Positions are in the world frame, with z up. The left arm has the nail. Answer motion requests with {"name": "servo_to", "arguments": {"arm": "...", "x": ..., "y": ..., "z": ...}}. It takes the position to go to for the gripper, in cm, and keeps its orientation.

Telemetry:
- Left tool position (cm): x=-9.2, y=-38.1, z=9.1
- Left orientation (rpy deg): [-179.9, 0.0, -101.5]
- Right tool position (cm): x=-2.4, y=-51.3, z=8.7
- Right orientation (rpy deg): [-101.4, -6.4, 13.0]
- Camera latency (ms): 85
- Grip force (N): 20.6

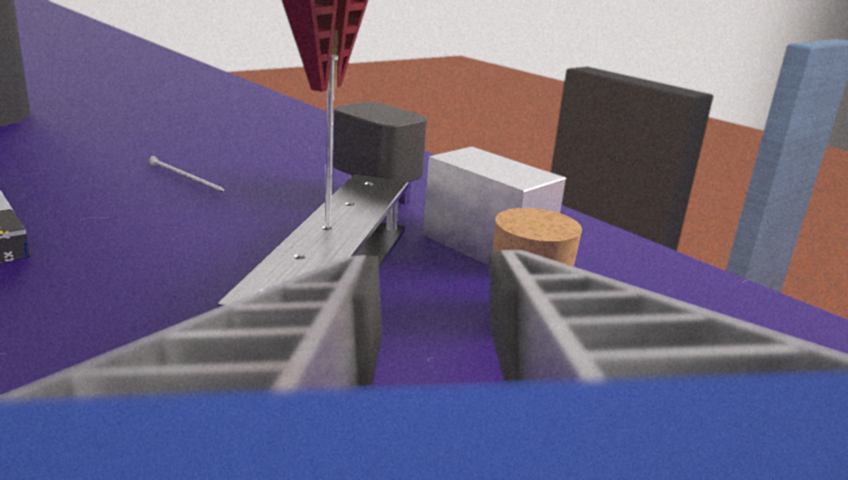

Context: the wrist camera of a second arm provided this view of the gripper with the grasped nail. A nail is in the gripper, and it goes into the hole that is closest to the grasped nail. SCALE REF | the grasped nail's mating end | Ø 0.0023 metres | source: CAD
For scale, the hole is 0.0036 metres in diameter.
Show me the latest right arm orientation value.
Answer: [-101.4, -6.4, 13.0]

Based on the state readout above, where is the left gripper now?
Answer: x=-9.2, y=-38.1, z=9.1

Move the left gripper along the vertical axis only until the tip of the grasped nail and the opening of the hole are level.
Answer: {"name": "servo_to", "arguments": {"arm": "left", "x": -9.2, "y": -38.1, "z": 9.1}}

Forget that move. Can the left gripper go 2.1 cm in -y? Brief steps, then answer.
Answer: Now at x=-9.2, y=-38.1, z=9.1
Move by x=0.0, y=-2.1, z=0.0
x: -9.2 + 0.0 = -9.2
y: -38.1 - 2.1 = -40.2
z: 9.1 + 0.0 = 9.1
Answer: {"name": "servo_to", "arguments": {"arm": "left", "x": -9.2, "y": -40.2, "z": 9.1}}
